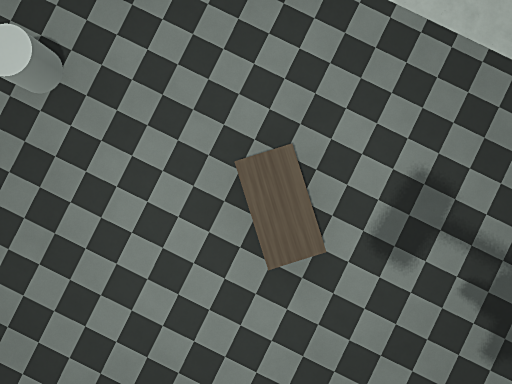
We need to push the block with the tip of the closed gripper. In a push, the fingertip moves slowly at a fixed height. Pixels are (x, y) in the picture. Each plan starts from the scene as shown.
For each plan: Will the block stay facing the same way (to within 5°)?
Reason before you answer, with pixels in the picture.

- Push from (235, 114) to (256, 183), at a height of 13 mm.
Center of mass: (279, 206)
Looking along the push, its line passes 13 mm right of the center of mass.
Pushing on the right turns it counterclockwise.
Answer: No.

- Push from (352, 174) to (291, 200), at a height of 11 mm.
Center of mass: (279, 206)
The line of the push goes through the center of mass.
That leaves almost no lever to turn it.
Answer: Yes.

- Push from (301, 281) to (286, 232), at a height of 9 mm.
Center of mass: (279, 206)
Looking along the push, its line passes 1 mm left of the center of mass.
That leaves almost no lever to turn it.
Answer: Yes.

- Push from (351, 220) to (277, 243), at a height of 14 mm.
Center of mass: (279, 206)
Looking along the push, its line passes 30 mm left of the center of mass.
Pushing on the left turns it clockwise.
Answer: No.

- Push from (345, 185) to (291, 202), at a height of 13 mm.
Center of mass: (279, 206)
The line of the push goes through the center of mass.
That leaves almost no lever to turn it.
Answer: Yes.
